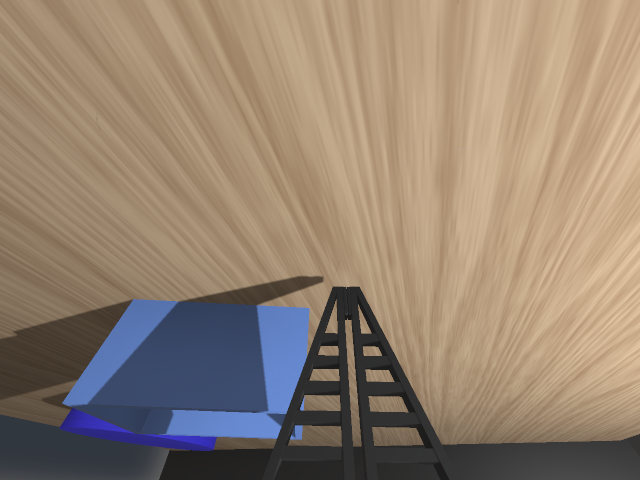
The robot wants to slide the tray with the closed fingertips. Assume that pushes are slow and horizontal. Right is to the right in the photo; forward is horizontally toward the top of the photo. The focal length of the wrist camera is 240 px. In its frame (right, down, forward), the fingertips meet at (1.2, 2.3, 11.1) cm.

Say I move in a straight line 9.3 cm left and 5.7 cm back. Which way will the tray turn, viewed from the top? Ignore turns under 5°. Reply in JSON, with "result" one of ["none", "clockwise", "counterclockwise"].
{"result": "counterclockwise"}

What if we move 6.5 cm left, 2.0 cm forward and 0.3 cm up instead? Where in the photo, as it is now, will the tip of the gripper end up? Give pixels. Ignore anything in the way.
(188, 263)

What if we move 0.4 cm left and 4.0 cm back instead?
(333, 330)

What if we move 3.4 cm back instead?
(341, 325)

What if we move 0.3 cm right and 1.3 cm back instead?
(349, 304)

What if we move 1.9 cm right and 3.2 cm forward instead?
(402, 238)
